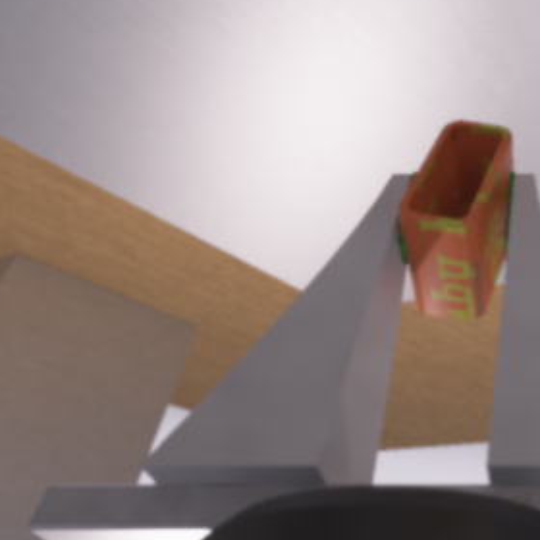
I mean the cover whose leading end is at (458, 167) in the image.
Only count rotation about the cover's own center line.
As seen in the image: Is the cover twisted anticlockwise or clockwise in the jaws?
Clockwise

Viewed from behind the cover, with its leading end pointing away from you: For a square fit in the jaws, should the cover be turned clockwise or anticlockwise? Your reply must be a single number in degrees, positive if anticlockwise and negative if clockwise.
-13

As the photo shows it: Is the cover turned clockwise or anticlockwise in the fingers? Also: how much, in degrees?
Clockwise, 13 degrees

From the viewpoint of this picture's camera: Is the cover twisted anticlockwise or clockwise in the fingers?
Clockwise
